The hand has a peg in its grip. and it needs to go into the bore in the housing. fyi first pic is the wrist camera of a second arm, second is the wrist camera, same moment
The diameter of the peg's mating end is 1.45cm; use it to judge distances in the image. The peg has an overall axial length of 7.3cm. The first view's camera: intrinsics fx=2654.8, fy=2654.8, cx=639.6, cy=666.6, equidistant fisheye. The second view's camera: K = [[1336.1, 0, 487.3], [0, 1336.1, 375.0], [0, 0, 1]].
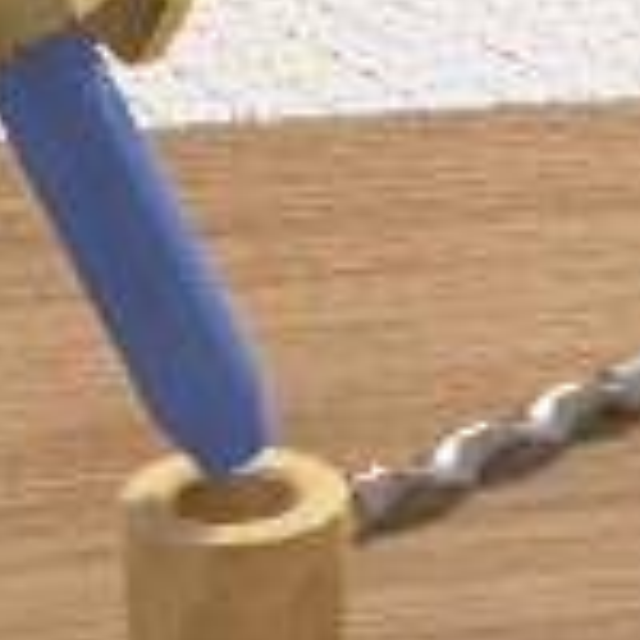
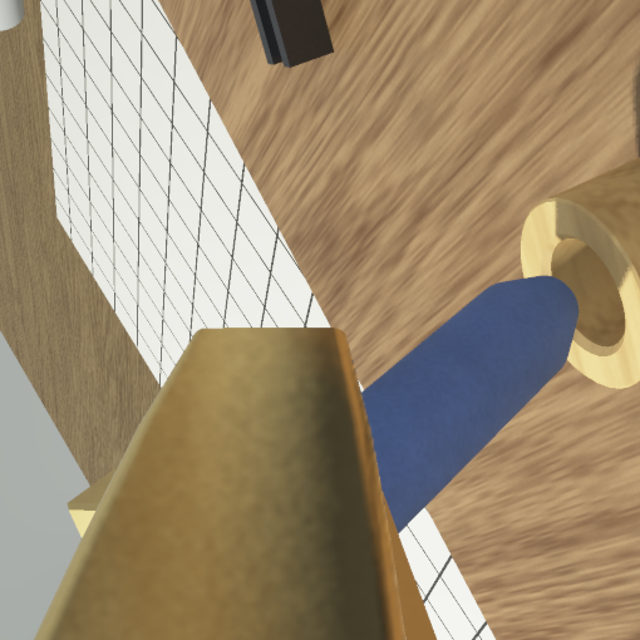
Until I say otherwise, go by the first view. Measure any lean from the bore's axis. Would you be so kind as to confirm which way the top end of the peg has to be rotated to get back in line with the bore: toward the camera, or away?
Toward
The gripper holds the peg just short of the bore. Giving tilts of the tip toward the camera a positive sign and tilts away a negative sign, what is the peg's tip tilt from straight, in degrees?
+9°
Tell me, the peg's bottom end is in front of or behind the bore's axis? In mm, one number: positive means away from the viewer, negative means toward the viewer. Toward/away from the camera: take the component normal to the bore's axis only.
-0.8
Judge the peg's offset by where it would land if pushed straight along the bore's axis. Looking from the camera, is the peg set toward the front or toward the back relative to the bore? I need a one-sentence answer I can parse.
It is set toward the front.
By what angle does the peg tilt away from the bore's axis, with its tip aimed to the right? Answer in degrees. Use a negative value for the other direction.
+25
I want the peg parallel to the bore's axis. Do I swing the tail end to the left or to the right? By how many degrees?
25 deg right
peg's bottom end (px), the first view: (238, 459)
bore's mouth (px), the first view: (233, 492)
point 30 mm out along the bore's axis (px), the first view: (226, 261)
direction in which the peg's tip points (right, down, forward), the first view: [0.40, 0.84, 0.36]
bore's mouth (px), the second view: (581, 295)
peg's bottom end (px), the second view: (549, 304)
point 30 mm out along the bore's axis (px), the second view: (399, 385)
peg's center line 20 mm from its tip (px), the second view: (478, 370)
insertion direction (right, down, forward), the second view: [0.80, -0.41, 0.44]
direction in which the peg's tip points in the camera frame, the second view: [0.48, -0.45, 0.75]
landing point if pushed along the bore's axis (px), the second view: (576, 291)
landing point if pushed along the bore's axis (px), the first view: (239, 494)
